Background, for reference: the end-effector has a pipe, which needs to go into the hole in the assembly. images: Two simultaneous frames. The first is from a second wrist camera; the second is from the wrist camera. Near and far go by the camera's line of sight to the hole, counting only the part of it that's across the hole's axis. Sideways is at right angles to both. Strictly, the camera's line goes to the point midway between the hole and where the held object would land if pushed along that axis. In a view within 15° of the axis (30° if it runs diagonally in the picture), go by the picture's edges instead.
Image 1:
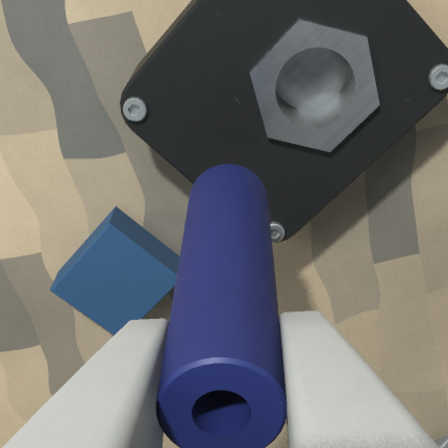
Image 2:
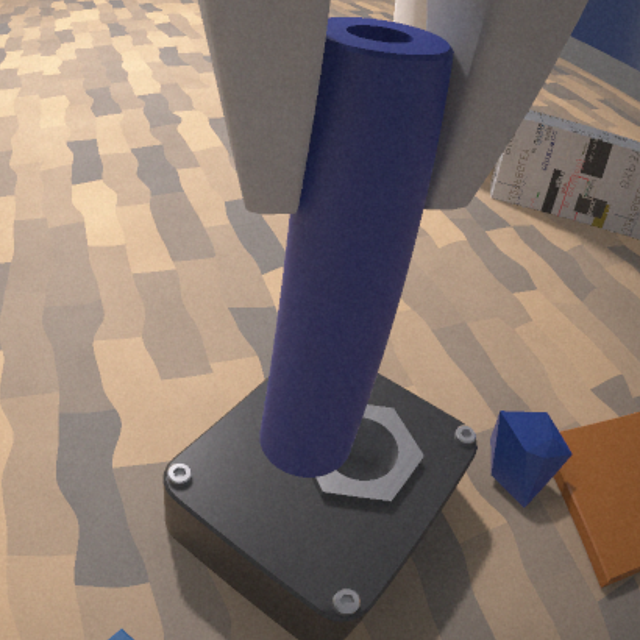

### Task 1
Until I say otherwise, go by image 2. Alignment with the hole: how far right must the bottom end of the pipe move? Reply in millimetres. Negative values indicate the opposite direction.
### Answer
12.4

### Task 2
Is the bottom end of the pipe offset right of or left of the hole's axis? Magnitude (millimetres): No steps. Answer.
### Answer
left, 12.4 mm

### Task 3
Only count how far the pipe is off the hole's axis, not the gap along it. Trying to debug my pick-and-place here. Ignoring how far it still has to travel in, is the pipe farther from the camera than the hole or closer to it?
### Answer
Closer

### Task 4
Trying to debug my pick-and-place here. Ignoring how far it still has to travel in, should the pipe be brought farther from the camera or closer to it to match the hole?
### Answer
Farther

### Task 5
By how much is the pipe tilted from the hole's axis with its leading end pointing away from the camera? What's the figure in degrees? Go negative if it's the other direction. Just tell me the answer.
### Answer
-0.6

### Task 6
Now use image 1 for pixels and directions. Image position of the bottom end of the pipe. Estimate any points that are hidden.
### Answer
(228, 202)

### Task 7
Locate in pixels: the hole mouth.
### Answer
(315, 89)

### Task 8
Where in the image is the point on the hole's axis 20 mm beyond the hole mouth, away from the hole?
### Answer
(323, 111)

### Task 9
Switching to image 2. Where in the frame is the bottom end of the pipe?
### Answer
(306, 438)

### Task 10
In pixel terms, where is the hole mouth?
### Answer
(361, 447)

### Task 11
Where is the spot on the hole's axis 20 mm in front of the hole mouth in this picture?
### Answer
(379, 397)

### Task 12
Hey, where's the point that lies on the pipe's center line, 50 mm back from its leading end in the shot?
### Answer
(355, 215)

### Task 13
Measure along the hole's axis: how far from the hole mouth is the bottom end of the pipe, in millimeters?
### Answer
30.3 mm

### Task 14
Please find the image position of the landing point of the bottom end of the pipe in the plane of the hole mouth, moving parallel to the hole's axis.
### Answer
(284, 512)

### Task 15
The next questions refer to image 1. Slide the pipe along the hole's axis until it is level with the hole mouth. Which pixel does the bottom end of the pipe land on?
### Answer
(230, 157)
